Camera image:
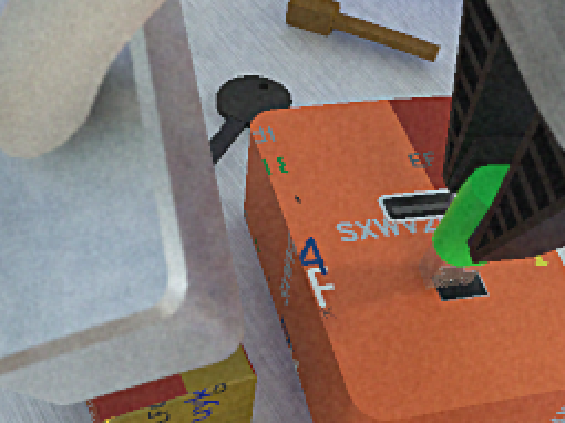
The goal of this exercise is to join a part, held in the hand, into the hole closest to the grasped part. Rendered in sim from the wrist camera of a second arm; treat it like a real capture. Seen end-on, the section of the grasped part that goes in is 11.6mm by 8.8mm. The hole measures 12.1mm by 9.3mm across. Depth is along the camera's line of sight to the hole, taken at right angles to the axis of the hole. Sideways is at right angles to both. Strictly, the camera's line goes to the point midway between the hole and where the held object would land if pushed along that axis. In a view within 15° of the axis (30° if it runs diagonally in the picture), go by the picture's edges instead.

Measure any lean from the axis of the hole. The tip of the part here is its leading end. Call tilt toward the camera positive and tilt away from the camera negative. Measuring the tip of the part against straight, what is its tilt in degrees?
-9°
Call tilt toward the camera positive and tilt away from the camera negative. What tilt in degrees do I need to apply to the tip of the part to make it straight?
+9°
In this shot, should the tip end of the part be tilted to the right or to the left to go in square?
It should be tilted to the right.
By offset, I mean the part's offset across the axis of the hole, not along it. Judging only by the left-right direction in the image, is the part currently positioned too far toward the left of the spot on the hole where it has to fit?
Yes
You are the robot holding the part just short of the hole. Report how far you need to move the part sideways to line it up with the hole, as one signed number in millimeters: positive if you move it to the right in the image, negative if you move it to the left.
+4.6 mm
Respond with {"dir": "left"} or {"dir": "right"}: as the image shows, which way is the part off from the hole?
{"dir": "left"}
